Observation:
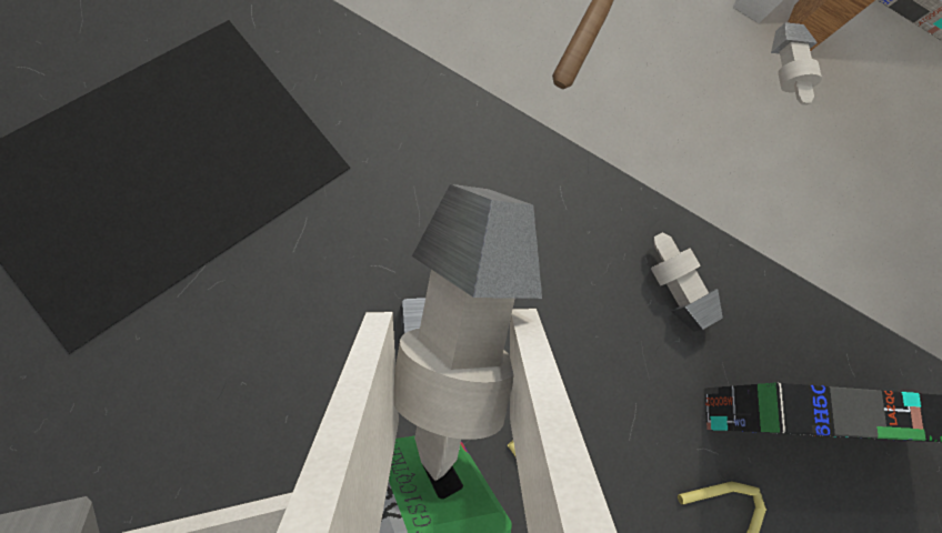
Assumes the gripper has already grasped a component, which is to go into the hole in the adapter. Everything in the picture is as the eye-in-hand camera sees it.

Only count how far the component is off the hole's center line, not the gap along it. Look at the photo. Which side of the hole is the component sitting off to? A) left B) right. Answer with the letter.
A
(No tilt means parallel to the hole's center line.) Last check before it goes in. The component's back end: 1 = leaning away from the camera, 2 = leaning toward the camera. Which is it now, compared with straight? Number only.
1
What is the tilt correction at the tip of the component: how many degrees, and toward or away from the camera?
2° away from the camera
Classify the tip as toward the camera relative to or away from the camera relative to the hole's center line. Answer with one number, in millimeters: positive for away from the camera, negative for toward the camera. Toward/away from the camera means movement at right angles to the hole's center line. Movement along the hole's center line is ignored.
-1.4
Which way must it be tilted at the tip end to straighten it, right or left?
right
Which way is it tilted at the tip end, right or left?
left
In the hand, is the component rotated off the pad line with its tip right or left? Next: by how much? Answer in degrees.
Left, 12°
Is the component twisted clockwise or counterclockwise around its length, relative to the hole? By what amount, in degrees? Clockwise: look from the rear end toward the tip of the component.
Counterclockwise, 10°
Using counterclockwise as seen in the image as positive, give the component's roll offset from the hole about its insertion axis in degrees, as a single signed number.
10
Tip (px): (434, 469)
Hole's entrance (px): (444, 478)
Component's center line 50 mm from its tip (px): (486, 211)
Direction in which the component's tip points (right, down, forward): [-0.19, 0.95, 0.23]
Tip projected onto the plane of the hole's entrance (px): (433, 482)
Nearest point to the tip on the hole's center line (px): (444, 465)
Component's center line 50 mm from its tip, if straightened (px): (450, 207)
